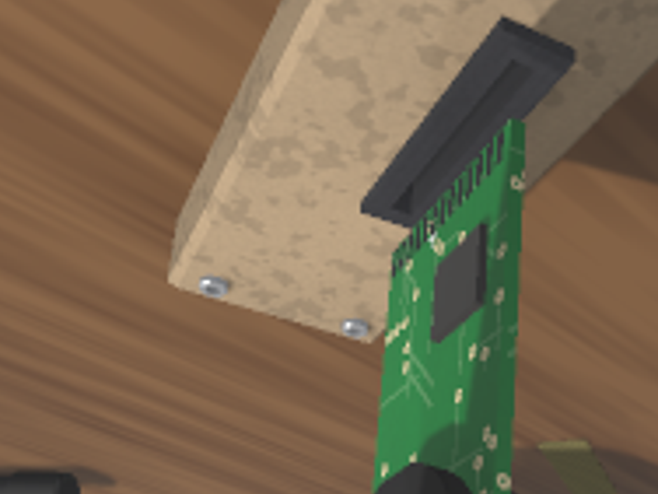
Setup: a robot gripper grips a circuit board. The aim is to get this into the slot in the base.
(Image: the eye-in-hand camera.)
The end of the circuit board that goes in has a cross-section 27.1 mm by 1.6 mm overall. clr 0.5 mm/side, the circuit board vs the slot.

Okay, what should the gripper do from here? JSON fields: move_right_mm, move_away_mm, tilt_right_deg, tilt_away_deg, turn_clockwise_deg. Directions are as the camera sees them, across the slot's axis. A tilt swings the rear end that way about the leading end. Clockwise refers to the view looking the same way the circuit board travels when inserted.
{"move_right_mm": 0.0, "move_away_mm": 0.0, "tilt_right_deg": 0, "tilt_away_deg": 0, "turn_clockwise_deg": 0}
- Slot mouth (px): (455, 146)
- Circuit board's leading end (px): (452, 193)
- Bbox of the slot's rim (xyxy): [390, 59, 535, 215]
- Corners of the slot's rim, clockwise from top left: (512, 59), (535, 69), (410, 215), (390, 208)
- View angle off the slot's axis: 52.3 degrees
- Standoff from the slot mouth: 5.9 mm
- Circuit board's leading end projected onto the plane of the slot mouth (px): (455, 145)
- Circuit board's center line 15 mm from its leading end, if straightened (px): (443, 319)
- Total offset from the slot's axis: 0.0 mm
